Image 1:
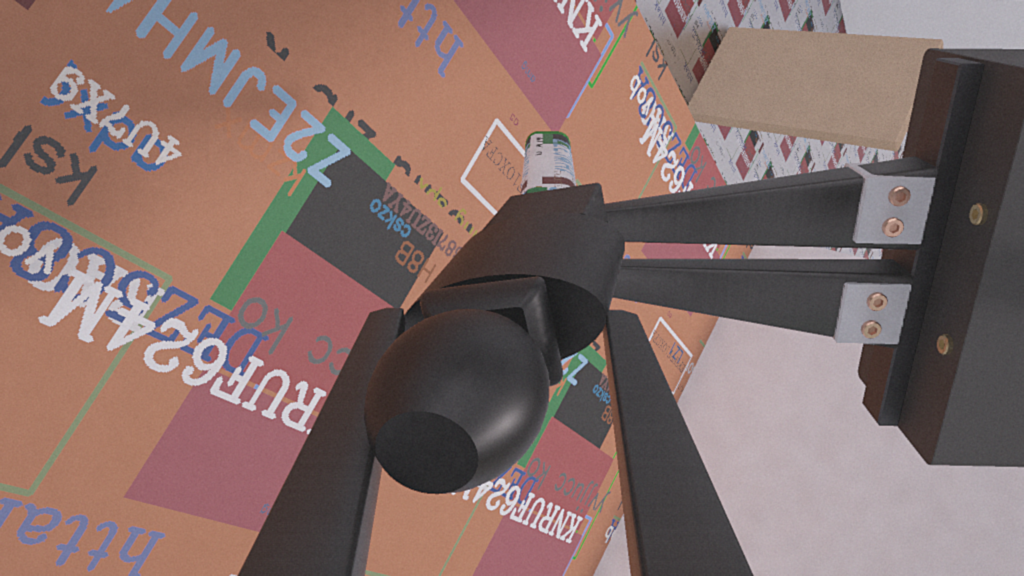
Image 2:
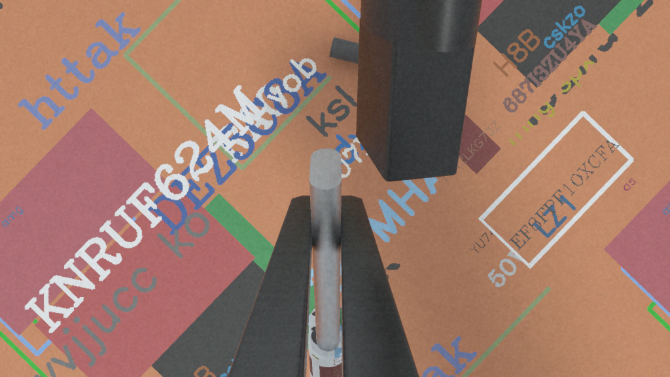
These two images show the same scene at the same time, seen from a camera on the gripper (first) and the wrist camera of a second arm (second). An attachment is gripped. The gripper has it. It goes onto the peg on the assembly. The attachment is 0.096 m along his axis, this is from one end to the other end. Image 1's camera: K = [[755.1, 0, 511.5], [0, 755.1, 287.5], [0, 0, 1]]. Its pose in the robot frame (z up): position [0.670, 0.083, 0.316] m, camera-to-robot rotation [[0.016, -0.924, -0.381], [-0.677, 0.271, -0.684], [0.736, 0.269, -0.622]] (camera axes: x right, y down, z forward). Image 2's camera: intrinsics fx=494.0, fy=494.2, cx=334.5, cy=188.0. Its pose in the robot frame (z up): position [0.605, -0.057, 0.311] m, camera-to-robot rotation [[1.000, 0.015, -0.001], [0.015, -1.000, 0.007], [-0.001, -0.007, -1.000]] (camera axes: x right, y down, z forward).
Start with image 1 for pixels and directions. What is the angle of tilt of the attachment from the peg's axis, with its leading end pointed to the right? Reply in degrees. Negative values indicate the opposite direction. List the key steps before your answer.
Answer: Leading end at x=559, y=218
50 mm back along its center line: x=512, y=302
If it were straight, that would be at x=565, y=307
The difference has a component of 52.8 px to the left
At about 5.82 px/mm, that's 52.8 / 5.82 = 9.1 mm
Its back end leans asin(9.1 / 50) = 10° that way, so its leading end points to the right
Final answer: 10
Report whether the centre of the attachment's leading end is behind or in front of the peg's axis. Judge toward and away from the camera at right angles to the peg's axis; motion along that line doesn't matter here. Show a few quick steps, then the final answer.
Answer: Image 1: leading end at x=559, y=218, peg at x=550, y=273
Image 2: leading end at x=402, y=154, peg at x=325, y=167
Let g be the gap along the axis, d the offset away from image 1's camera, and s the offset to the right in image 1
s ≈ 2.7 mm
In image 1 it looks -12.7 mm out along the axis: 0.37 g + 0.93 d - 0.02 s = -12.7
In image 2 it looks 2.6 mm out along the axis: 0.79 g - 0.02 d - 0.61 s = 2.6
Solving: g = 5.0 mm, d = -15.6 mm
Final answer: in front
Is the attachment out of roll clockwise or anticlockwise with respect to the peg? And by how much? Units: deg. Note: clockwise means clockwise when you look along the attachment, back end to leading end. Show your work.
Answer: Across its leading end, its midline runs from x=514, y=225 to x=606, y=211
Matched to the peg, that would run from x=513, y=215 to x=606, y=221
So it's rolled about 13° anticlockwise
Final answer: anticlockwise, 13 degrees
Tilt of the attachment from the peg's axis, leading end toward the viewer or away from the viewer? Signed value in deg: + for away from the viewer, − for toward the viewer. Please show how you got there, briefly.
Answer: Leading end at x=559, y=218
50 mm back along its center line: x=512, y=302
If it were straight, that would be at x=565, y=307
The difference has a component of 5.3 px toward the viewer
At about 5.31 px/mm, that's 5.3 / 5.31 = 1.0 mm
Its back end leans asin(1.0 / 50) = 1° that way, so its leading end points away from the viewer
Final answer: 1
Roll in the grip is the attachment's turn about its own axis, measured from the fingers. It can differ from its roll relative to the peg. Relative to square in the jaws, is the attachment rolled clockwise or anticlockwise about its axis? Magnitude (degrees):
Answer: anticlockwise, 13 degrees
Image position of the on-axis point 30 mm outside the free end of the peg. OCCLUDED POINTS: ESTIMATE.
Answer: x=551, y=326
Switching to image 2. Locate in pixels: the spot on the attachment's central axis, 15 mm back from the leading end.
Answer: x=408, y=82
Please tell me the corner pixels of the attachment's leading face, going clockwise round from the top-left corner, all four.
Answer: x=354, y=135, x=416, y=130, x=458, y=175, x=385, y=183
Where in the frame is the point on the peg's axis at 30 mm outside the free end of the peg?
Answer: x=323, y=30
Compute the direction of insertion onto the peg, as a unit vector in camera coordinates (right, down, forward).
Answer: [0.00, 0.77, 0.64]
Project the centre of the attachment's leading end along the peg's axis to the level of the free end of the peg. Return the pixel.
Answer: x=400, y=172
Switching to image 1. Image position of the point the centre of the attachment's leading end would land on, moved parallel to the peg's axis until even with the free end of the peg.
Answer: x=559, y=212
